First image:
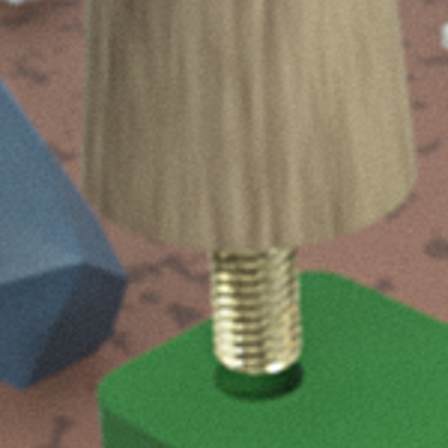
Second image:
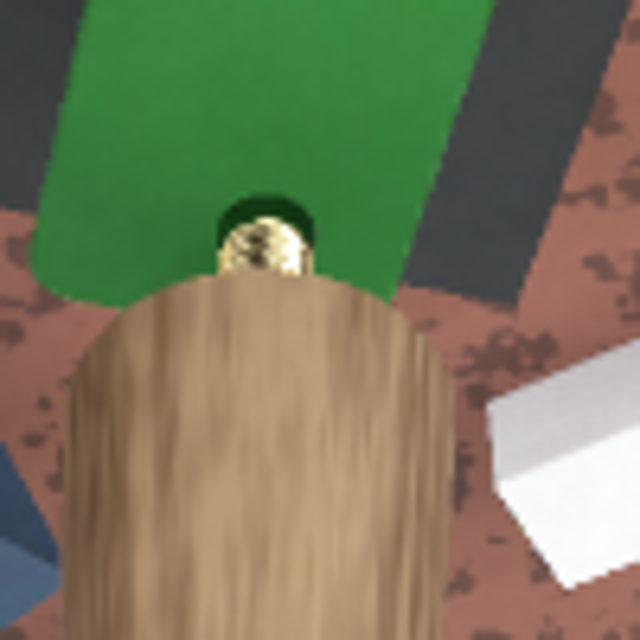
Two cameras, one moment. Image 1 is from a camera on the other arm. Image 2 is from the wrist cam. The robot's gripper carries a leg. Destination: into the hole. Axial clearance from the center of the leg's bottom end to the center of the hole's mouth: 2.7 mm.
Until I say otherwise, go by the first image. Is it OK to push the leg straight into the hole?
Yes. It's lined up and straight, so slide it straight in.
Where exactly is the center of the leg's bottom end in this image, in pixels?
(258, 352)
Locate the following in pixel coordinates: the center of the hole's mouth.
(258, 375)
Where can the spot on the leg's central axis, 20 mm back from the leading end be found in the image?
(249, 161)
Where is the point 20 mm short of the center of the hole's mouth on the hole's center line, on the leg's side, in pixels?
(250, 187)
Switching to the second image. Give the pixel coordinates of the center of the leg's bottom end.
(266, 254)
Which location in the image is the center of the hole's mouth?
(266, 234)
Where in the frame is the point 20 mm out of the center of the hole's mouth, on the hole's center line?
(259, 405)
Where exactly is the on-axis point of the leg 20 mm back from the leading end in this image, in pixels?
(260, 430)
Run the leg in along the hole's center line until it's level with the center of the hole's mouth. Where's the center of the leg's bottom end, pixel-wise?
(267, 233)
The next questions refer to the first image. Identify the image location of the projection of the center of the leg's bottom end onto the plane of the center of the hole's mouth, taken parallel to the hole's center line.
(259, 376)
